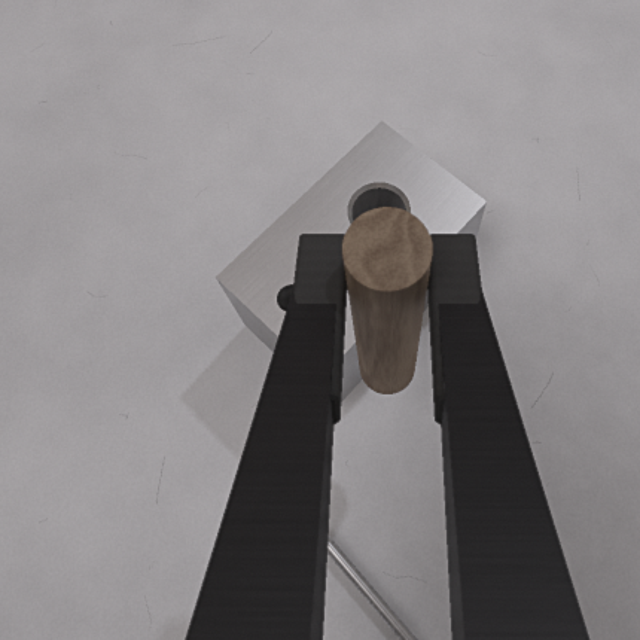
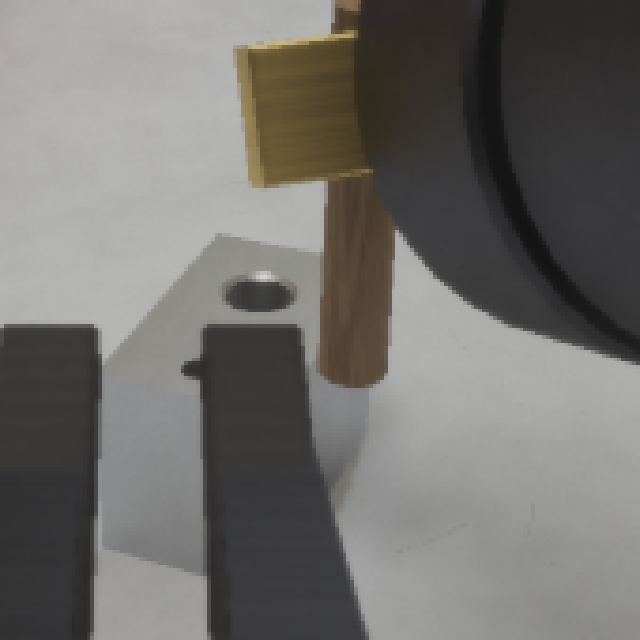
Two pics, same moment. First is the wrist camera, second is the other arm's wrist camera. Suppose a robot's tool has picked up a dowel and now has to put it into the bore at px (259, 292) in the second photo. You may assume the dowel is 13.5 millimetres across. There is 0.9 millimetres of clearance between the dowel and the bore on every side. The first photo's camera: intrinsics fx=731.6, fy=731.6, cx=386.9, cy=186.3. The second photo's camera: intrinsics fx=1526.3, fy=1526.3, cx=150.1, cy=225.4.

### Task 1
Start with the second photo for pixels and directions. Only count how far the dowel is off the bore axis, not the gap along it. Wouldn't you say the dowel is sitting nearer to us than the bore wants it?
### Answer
Yes
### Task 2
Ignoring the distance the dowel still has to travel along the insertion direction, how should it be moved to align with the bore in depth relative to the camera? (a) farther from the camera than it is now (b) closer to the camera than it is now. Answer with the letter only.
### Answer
a
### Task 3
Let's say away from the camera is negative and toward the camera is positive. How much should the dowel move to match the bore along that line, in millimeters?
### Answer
-40 mm
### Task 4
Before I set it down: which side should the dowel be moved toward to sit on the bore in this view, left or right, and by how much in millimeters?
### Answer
Left, 20 millimeters
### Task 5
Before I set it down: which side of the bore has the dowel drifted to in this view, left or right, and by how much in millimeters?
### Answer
Right, 20 millimeters
